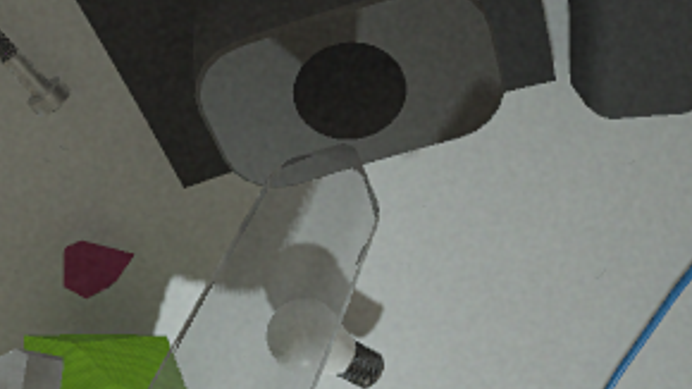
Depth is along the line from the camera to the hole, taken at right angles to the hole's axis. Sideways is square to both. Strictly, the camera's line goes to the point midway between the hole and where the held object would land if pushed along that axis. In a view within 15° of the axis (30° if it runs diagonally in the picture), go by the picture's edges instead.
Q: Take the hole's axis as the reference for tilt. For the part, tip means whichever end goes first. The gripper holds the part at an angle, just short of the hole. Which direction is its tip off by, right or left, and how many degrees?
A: Right, 20.1 degrees
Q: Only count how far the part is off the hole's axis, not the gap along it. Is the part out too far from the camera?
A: Yes
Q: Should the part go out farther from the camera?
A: No
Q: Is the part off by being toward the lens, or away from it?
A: Away from the lens, 6 mm.
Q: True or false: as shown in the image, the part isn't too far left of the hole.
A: False
